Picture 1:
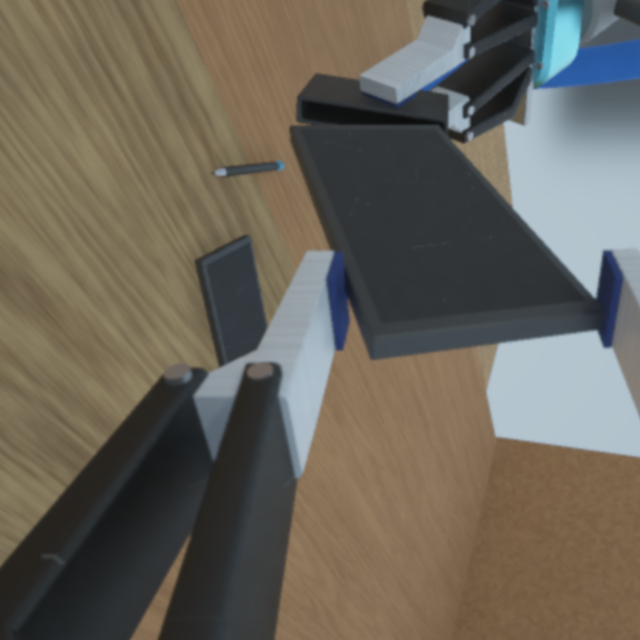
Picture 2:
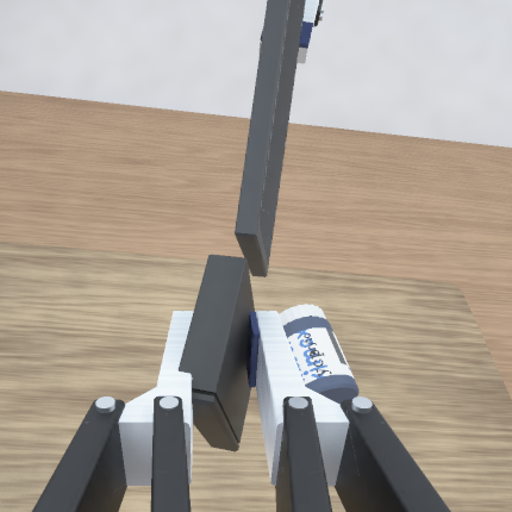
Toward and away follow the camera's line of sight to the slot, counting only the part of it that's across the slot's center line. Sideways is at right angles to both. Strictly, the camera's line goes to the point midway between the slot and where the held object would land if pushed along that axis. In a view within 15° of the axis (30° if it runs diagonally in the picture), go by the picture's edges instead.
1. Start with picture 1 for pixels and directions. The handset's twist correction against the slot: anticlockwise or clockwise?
The twist correction is clockwise.
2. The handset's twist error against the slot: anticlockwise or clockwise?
The twist error is anticlockwise.
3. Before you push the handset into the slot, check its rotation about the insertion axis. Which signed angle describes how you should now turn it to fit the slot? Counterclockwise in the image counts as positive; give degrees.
-3°
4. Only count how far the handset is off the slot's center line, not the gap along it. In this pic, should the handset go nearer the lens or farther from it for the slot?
Farther
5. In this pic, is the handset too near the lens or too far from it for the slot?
Too near
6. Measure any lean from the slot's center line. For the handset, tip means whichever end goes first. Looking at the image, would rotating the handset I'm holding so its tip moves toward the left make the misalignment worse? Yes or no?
Yes
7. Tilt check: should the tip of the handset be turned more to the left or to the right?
right
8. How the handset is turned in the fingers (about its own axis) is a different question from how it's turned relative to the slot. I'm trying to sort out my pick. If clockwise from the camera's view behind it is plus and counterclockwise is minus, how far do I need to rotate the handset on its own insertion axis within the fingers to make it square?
-8°
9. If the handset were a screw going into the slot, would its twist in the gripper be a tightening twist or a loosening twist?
It would be a tightening twist of 8 degrees.
